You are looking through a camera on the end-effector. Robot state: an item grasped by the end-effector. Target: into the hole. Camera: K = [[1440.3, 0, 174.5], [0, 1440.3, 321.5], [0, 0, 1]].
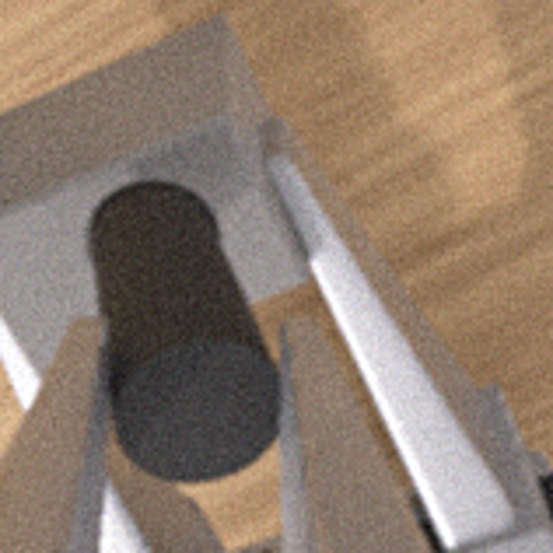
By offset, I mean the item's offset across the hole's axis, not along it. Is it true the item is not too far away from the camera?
Yes
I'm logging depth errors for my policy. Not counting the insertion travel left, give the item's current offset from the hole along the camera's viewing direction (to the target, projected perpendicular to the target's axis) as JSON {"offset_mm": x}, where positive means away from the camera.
{"offset_mm": -5}
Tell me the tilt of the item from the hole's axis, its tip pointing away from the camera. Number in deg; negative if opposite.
-1
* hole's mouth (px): (153, 242)
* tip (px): (151, 239)
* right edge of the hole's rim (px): (221, 246)
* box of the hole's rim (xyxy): [85, 180, 222, 301]
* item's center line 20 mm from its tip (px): (172, 312)
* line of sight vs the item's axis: 30 degrees
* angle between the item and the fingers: 10 degrees
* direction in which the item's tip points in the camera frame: [-0.15, -0.53, 0.83]
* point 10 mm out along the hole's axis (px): (151, 274)
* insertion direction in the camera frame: [0.01, -0.52, 0.86]
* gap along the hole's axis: 8 mm
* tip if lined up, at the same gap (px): (152, 269)
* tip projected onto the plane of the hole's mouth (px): (153, 213)
